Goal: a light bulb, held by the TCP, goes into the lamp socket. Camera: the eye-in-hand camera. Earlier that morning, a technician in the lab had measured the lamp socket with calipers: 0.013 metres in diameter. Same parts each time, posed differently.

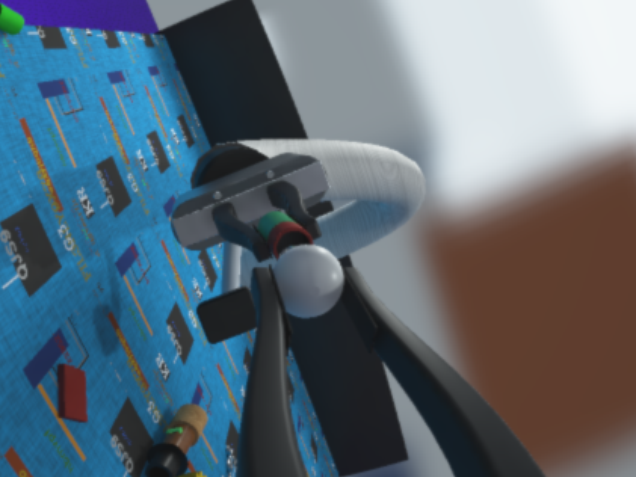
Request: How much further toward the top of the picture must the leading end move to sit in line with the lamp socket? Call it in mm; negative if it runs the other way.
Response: 3

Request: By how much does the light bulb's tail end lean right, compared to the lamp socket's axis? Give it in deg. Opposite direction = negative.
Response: -2

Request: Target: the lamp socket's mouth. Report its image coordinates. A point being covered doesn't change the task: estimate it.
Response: (293, 247)

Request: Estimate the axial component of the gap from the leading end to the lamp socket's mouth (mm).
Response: 10 mm

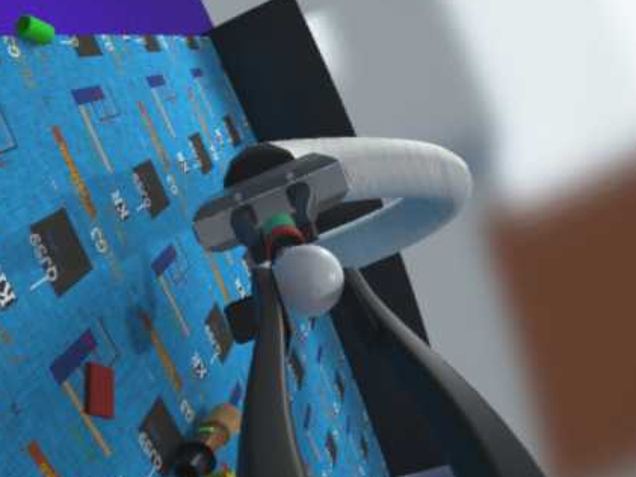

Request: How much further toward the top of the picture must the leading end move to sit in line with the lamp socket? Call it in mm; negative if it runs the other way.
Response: 1

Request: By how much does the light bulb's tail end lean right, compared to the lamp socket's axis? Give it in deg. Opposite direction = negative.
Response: 7

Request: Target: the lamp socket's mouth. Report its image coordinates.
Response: (286, 251)

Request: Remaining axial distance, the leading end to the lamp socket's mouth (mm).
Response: Can't tell exactly from nearly end-on: probably 3 to 23 mm. A look from the side would settle it.

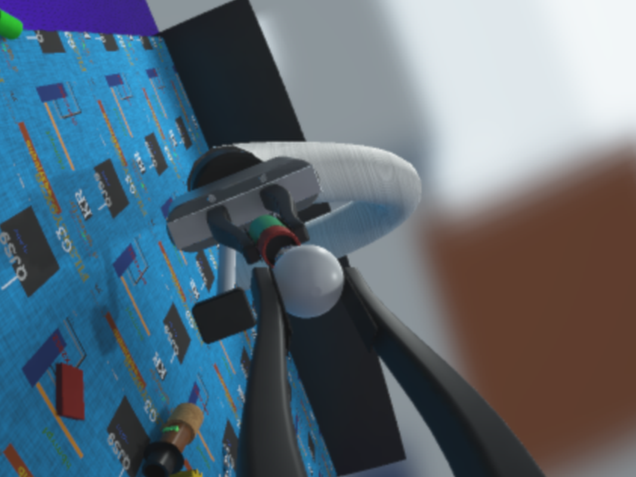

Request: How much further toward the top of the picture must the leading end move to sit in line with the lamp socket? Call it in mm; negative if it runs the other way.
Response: 0

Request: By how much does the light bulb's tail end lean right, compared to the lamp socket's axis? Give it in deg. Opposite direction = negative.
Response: 0

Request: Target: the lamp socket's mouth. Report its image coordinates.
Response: (281, 251)

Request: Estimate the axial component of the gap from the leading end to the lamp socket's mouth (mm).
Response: 16 mm

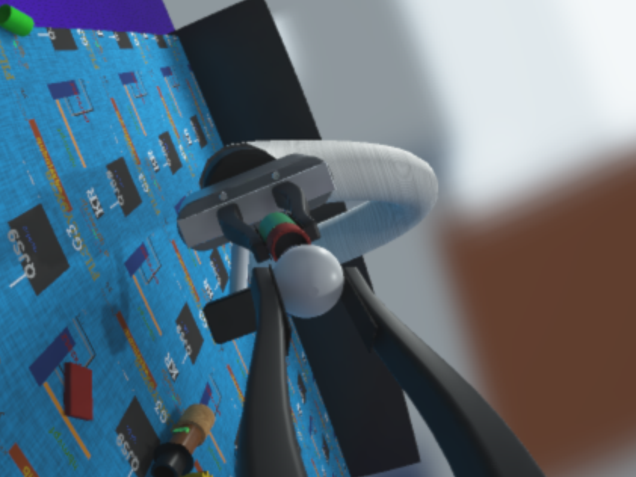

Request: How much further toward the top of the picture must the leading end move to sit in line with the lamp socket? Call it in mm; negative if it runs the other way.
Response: 2

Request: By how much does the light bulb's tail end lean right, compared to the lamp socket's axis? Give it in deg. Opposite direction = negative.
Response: -2

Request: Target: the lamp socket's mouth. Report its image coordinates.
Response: (291, 249)

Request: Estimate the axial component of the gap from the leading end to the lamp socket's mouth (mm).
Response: 10 mm

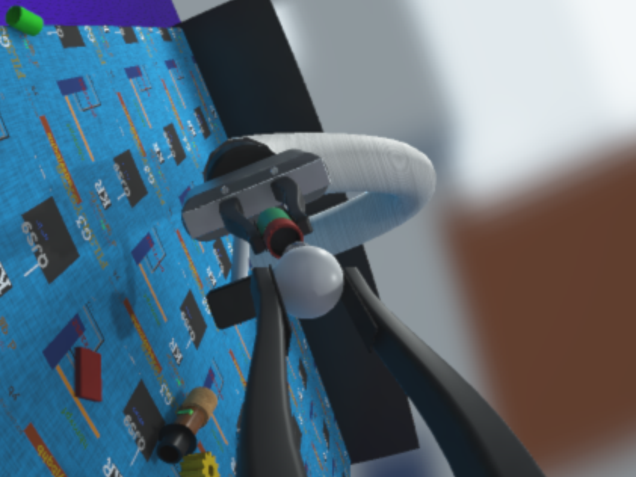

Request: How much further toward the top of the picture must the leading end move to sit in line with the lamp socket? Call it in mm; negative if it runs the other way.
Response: -1

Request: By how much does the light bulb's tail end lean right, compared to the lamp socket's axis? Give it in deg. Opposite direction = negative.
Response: -4

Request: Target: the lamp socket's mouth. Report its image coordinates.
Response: (285, 242)

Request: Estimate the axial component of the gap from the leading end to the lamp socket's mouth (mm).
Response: 30 mm

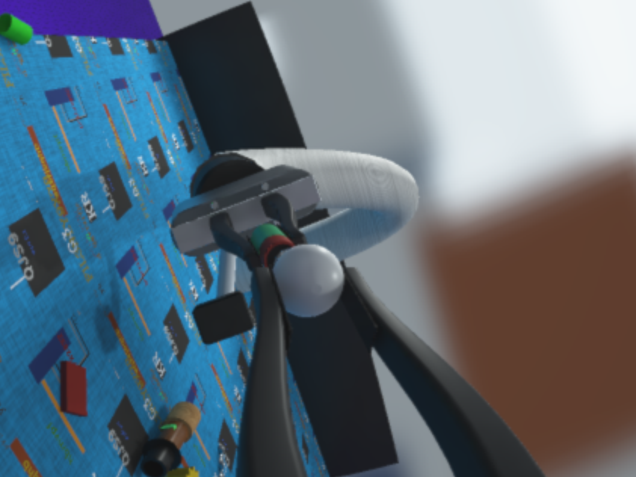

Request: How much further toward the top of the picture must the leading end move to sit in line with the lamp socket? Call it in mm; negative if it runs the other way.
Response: -5

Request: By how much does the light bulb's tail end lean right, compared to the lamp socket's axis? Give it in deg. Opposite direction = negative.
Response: 0

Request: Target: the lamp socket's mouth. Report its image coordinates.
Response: (282, 259)

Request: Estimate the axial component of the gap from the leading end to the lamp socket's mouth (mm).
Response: 28 mm

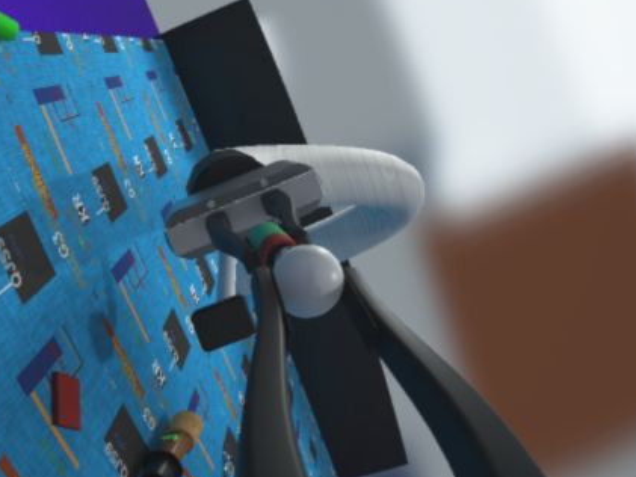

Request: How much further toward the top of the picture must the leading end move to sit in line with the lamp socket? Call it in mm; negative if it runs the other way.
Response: -1

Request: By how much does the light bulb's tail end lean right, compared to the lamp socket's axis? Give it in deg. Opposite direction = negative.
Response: 0

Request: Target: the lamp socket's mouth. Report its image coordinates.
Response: (283, 260)

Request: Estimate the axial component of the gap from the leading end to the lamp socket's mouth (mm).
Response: 7 mm

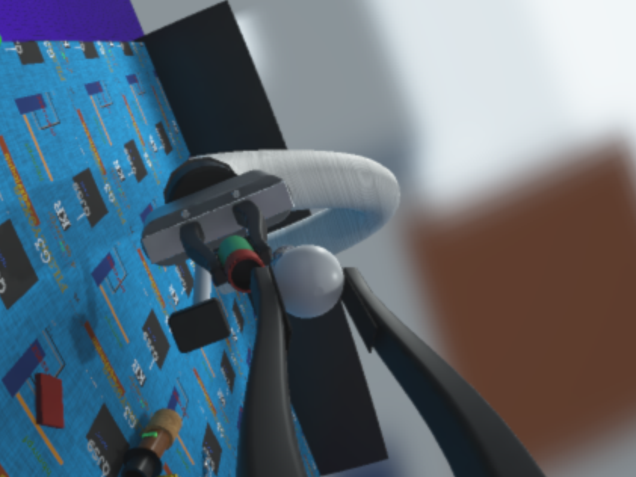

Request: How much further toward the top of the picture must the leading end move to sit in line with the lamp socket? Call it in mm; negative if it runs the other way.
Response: -11

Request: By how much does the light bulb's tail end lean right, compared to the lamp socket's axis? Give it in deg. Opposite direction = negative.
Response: 2

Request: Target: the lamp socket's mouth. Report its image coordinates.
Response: (247, 274)

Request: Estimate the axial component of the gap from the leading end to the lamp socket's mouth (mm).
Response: 23 mm
